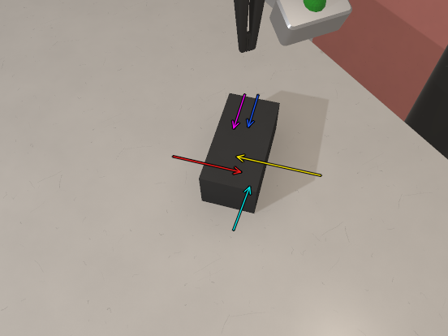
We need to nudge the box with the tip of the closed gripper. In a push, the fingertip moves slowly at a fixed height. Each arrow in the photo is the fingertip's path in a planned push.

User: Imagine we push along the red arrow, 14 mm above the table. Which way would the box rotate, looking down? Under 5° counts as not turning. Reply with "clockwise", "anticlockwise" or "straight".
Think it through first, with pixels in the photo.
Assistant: The push goes from (173, 156) to (240, 171).
In the photo, it goes mostly right.
The center of mass is at (241, 151).
The push's line passes below the center of mass.
Pushing right, below the center of mass, turns it counterclockwise.
Answer: anticlockwise
